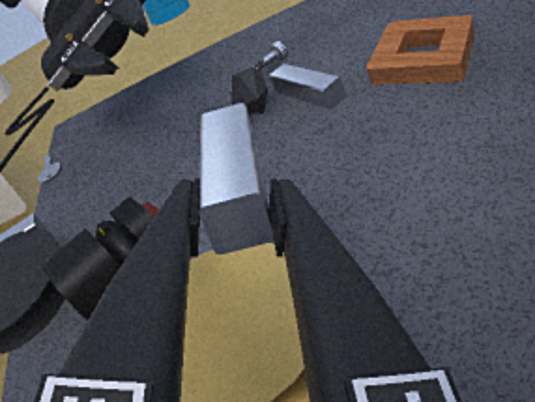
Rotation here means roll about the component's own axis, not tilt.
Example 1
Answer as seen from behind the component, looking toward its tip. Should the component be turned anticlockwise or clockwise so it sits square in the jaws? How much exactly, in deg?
17° clockwise
